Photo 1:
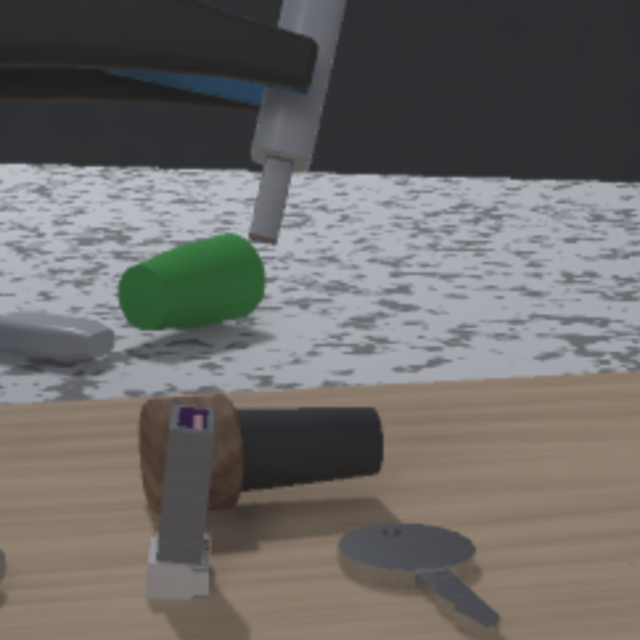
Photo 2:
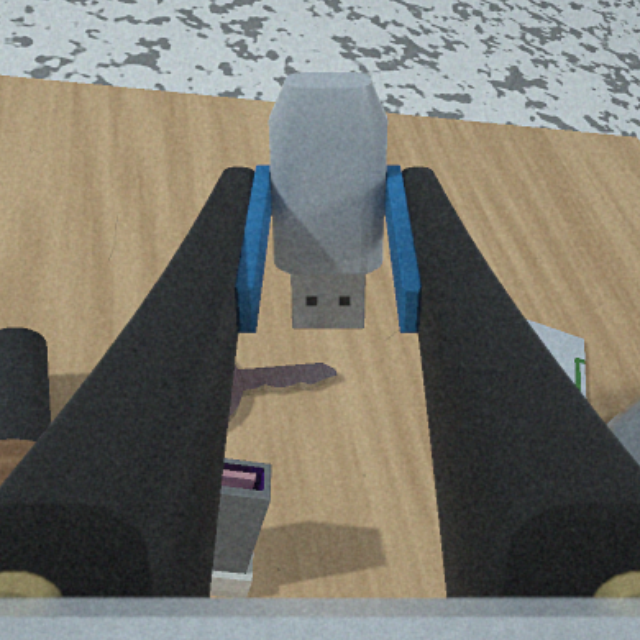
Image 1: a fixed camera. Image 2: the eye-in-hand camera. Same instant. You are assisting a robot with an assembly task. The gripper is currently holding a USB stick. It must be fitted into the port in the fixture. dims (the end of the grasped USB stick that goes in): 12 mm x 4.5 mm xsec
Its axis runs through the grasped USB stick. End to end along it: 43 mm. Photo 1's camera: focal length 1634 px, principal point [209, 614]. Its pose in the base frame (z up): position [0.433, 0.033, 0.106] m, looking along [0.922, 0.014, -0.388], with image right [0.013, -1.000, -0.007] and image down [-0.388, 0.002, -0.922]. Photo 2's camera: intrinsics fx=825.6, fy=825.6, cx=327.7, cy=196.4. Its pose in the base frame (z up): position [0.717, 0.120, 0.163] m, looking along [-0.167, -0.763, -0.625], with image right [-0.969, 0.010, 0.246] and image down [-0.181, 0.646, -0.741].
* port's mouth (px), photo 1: [193, 417]
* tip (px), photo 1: [262, 240]
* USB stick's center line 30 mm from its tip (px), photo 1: [305, 44]
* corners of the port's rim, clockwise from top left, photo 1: [179, 406], [208, 409], [207, 429], [177, 426]
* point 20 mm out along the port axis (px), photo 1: [205, 300]
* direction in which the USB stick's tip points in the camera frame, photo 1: [-0.21, 0.97, 0.15]
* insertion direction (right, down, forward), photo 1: [-0.11, 0.92, 0.39]
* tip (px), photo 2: [328, 321]
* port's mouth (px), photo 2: [229, 475]
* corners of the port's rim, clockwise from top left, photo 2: [196, 459], [264, 467], [263, 491], [193, 482]
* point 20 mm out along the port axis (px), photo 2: [251, 399]
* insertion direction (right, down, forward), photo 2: [-0.24, 0.81, 0.53]
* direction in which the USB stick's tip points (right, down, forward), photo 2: [0.00, 0.89, 0.47]
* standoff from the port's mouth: 32.5 mm
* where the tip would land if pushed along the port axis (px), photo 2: [286, 447]
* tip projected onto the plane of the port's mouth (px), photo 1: [239, 440]
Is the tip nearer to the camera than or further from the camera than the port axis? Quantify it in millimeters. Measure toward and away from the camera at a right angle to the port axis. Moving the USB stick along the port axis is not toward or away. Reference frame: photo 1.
nearer, 10.1 mm
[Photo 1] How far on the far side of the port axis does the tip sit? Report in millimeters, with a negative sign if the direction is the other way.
-10.1
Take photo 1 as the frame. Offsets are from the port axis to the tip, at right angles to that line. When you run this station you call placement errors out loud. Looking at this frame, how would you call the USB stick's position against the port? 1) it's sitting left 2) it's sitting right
2
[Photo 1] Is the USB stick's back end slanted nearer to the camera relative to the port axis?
no
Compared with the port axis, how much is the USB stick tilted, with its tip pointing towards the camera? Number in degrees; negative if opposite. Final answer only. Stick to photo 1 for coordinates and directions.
14
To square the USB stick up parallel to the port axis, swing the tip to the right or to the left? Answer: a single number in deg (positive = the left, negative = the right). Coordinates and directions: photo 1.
-6
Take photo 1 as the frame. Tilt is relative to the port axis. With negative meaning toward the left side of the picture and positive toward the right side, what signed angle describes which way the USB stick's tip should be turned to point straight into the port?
+6°
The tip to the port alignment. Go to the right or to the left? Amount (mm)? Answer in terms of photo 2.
left, 8.3 mm
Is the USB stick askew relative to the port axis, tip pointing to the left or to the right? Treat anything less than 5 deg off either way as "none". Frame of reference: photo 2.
right
